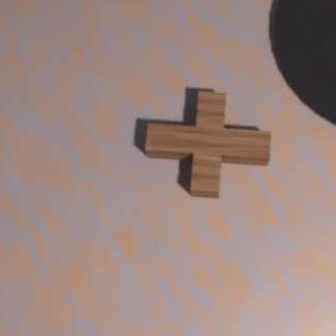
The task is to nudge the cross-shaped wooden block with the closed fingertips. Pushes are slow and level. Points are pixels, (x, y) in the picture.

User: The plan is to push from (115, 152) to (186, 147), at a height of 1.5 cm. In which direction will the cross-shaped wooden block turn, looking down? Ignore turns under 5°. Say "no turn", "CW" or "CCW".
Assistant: no turn
